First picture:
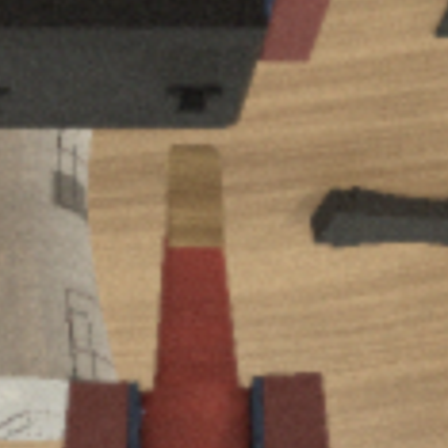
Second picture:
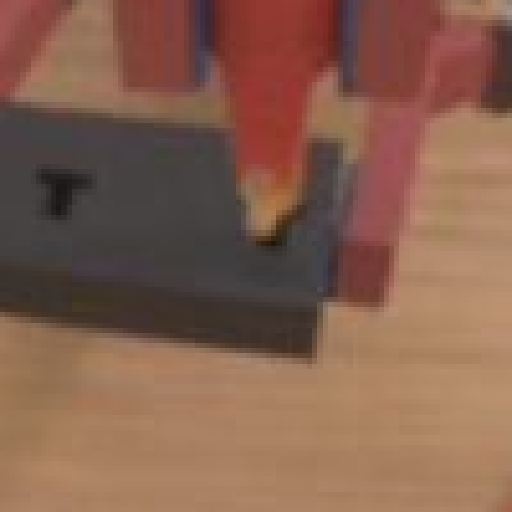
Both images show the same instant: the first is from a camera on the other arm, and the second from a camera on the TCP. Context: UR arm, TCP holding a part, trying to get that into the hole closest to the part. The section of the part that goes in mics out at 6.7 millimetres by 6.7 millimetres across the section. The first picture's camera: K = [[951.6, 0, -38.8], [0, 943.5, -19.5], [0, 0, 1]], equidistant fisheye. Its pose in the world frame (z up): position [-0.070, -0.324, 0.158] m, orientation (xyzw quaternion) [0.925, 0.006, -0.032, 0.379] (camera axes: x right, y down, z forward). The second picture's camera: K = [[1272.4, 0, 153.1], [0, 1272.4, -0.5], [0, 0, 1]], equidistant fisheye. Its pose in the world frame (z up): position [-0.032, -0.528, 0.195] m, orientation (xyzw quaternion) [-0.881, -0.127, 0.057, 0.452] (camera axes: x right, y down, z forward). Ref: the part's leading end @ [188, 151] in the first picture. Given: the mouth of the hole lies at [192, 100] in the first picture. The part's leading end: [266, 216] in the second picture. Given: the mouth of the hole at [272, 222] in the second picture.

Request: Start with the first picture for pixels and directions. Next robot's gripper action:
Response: Turn the part 5.0 degrees counterclockwise, as seen from its rear end. Shift the part 1 mm right and 3 mm towards the camera. Then guide it straight in.
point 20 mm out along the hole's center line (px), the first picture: [199, 248]
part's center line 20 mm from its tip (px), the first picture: [193, 302]
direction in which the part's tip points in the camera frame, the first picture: [0.07, -0.83, 0.56]
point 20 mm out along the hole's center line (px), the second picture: [277, 123]
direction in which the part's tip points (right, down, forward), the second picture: [0.05, 0.69, 0.73]
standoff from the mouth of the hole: 6 mm
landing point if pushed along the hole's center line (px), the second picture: [264, 243]
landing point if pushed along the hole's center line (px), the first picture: [186, 110]
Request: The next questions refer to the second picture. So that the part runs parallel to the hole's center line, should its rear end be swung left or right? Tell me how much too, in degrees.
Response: 0.0 degrees
